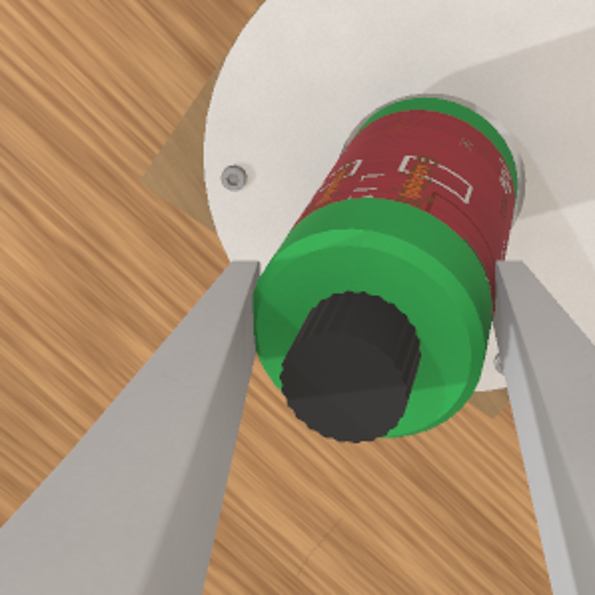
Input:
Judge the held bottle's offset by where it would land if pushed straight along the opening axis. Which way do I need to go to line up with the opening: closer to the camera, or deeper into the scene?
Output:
Deeper into the scene.
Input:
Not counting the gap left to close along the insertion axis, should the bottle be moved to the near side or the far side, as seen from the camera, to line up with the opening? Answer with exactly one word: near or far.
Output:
far
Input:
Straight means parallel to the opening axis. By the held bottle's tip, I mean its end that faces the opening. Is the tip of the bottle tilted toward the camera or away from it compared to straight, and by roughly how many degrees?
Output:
Toward the camera, 3°
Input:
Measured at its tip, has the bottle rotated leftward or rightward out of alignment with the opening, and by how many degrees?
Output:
Rightward, 9°
